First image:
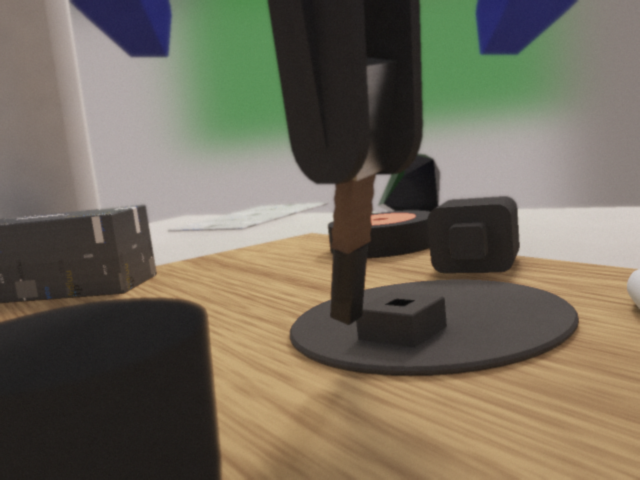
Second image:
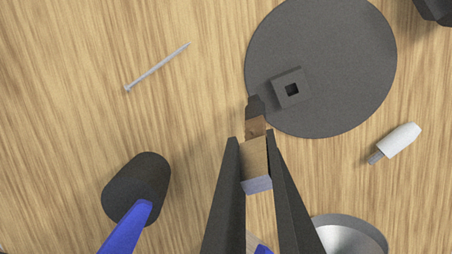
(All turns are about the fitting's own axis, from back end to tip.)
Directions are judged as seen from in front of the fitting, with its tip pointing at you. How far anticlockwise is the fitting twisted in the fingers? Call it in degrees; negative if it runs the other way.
-11
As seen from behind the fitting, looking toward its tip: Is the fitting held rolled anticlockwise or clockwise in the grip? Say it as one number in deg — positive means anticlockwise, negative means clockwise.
11
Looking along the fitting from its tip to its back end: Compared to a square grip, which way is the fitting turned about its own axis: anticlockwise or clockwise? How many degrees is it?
clockwise, 11°
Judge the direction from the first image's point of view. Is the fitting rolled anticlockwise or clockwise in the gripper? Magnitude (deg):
anticlockwise, 11°
